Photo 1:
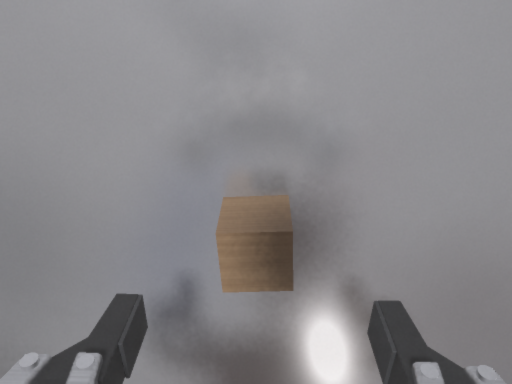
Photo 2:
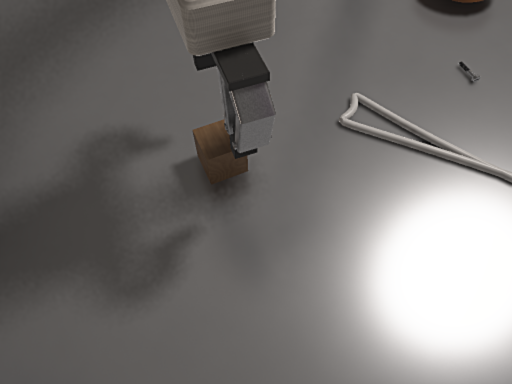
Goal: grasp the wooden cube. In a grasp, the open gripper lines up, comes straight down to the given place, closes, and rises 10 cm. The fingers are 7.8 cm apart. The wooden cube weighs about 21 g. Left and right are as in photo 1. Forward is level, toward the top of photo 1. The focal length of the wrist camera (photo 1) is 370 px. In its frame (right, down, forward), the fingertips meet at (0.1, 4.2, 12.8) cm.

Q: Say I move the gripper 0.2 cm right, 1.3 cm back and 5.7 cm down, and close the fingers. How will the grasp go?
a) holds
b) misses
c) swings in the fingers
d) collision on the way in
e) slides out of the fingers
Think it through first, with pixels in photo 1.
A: Open fingertips: (185, 245) and (341, 249)
Their height above the table: 1.0 cm
Way in: clear.
The fingers overlap it by 2.2 cm from their tips.
Width at the pads: 3.2 cm
Once gripped, the pads press on it head-on.
Weight: about 21 g
Center of mass: (256, 242), 0.7 cm horizontally from the middle of where it's gripped
The pads can hold that.
Answer: a

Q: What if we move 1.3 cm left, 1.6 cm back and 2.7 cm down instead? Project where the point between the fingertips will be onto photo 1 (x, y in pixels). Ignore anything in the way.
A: (229, 293)

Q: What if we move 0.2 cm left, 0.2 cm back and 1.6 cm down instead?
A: (253, 285)

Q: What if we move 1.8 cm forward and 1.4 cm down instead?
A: (258, 248)

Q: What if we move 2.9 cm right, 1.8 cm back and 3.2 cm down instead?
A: (323, 291)

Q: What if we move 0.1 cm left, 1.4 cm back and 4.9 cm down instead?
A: (257, 258)

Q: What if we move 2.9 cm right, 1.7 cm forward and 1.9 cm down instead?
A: (336, 241)

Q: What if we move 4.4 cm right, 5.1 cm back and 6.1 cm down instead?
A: (339, 299)
